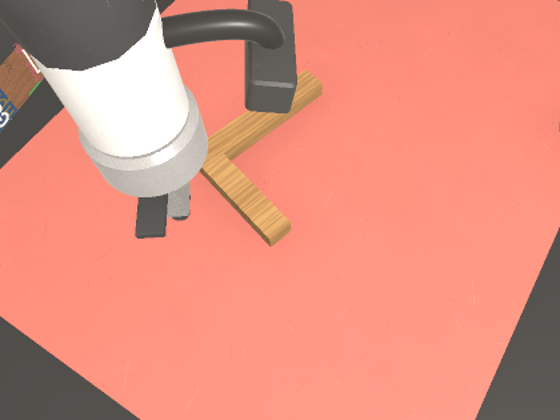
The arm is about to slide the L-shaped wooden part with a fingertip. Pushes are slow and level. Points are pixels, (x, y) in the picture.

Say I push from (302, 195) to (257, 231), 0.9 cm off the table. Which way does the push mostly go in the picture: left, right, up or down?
left

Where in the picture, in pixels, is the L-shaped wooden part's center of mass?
(253, 150)

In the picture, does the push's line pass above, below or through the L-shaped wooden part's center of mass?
Below it

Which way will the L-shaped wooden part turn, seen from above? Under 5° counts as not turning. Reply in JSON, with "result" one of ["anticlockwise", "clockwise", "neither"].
{"result": "clockwise"}
